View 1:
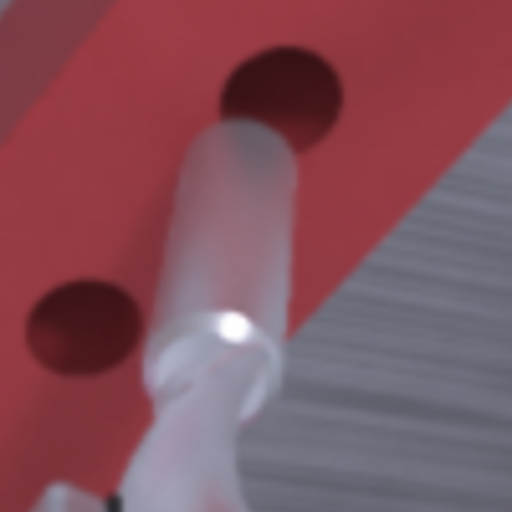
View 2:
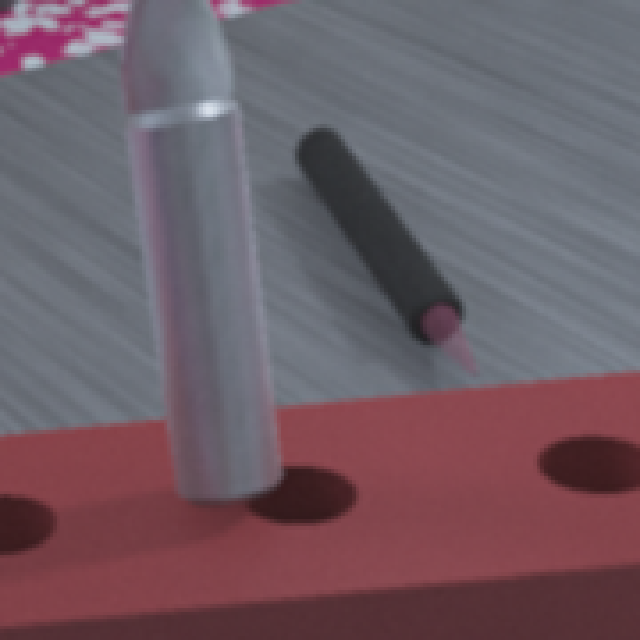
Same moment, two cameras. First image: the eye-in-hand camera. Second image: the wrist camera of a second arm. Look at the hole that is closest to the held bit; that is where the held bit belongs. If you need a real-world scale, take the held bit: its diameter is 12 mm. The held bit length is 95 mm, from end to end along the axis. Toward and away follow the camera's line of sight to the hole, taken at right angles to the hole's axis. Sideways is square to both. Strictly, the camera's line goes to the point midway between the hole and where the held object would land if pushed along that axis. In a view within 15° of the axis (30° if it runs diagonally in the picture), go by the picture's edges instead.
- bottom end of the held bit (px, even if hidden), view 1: [240, 166]
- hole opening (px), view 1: [281, 103]
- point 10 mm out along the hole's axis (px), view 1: [303, 148]
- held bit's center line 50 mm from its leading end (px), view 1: [204, 427]
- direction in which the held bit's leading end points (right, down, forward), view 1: [0.18, -0.62, 0.76]
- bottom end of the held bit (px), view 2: [230, 492]
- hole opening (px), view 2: [298, 494]
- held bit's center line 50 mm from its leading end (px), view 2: [170, 32]
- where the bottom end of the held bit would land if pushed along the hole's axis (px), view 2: [230, 504]
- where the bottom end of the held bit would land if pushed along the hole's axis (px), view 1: [237, 159]

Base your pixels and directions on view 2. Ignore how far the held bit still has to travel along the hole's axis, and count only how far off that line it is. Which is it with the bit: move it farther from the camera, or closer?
Move it farther from the camera, 2.2 mm.

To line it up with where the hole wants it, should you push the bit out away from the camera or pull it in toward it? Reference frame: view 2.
Push out

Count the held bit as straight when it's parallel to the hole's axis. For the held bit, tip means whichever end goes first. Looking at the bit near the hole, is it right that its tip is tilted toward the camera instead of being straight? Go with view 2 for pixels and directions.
Yes

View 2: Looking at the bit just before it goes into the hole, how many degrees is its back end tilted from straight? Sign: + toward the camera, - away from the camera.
-12.9°

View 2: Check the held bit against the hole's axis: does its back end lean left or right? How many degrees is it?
left, 8.9°

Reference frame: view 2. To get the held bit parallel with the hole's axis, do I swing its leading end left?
yes

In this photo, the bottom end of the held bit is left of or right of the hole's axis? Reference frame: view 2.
left

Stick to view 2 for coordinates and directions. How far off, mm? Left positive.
7.7 mm
